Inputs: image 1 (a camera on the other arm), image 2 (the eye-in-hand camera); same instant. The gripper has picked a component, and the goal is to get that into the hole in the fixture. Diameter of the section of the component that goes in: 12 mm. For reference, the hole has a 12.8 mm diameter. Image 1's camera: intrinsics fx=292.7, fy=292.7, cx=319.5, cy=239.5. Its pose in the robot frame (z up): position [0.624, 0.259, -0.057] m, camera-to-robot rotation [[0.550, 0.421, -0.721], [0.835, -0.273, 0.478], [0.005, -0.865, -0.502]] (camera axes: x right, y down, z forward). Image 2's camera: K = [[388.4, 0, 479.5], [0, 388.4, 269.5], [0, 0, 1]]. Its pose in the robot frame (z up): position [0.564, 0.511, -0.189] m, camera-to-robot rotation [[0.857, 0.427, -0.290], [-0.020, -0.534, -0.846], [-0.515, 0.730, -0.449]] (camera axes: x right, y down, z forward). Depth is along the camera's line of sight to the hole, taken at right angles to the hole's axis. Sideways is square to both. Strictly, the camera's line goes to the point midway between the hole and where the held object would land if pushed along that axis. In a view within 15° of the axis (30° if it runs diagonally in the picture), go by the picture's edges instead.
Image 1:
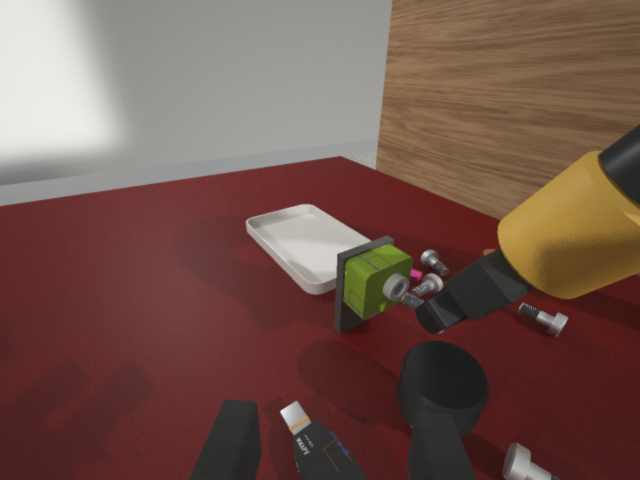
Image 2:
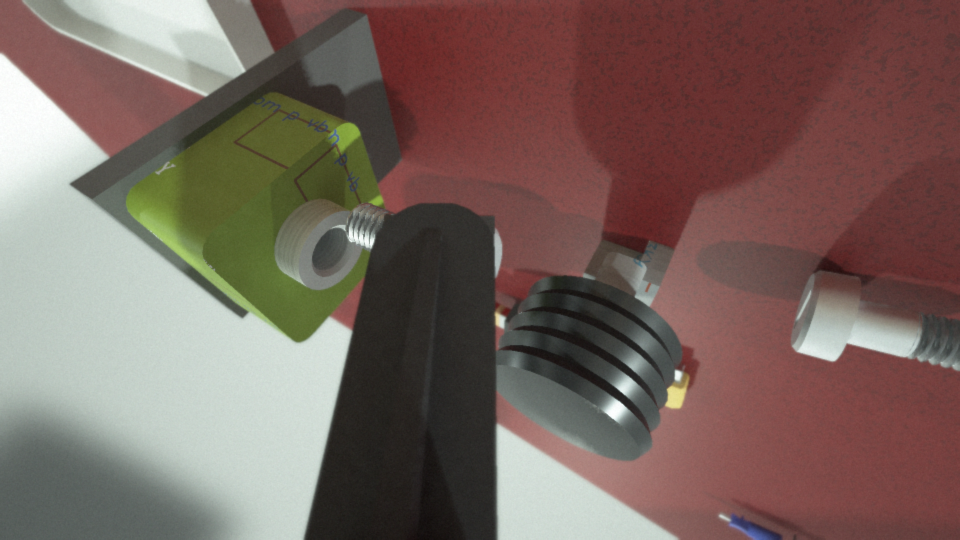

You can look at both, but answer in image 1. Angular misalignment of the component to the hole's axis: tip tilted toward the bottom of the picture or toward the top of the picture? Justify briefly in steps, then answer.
Tip at (405, 298)
10 mm back along its center line: (415, 303)
If it were straight, that would be at (414, 304)
The difference has a component of 1.3 px toward the top of the picture
At about 1.17 px/mm, that's 1.3 / 1.17 = 1.1 mm
Its tail end leans asin(1.1 / 10) = 6° that way, so its tip points toward the bottom of the picture
So: Down
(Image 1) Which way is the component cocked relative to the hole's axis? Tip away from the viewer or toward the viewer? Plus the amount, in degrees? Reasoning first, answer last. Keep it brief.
Tip at (405, 298)
10 mm back along its center line: (415, 303)
If it were straight, that would be at (414, 304)
The difference has a component of 0.5 px away from the viewer
At about 0.53 px/mm, that's 0.5 / 0.53 = 0.9 mm
Its tail end leans asin(0.9 / 10) = 5° that way, so its tip points toward the viewer
So: 5° toward
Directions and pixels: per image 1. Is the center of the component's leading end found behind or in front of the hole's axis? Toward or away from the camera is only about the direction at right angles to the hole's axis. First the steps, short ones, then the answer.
Image 1: tip at (405, 298), hole at (399, 289)
Image 2: tip at (361, 223), hole at (334, 251)
Let g be the gap along the axis, d the offset away from image 1's camera, and s the offset downward in image 1
s ≈ 2.9 mm
In image 1 it looks 7.8 mm out along the axis: 0.88 g + 0.47 d = 7.8
In image 2 it looks -10.0 mm across the axis (down is positive): -0.9 d - 0.43 s = -10.0
Solving: g = 3.7 mm, d = 9.7 mm
So: Behind
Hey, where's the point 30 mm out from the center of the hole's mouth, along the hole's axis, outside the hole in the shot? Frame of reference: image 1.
(428, 310)
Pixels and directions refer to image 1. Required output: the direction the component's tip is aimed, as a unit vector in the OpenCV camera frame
[-0.66, -0.36, 0.66]
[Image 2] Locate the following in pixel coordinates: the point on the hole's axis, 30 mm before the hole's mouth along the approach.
(424, 301)
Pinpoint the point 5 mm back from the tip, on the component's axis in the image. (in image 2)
(375, 229)
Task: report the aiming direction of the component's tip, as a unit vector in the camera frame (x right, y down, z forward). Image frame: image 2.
[-0.84, -0.36, 0.42]
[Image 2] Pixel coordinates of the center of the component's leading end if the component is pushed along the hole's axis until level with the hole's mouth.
(351, 217)
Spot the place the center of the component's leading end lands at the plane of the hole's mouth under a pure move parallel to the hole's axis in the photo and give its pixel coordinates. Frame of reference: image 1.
(402, 295)
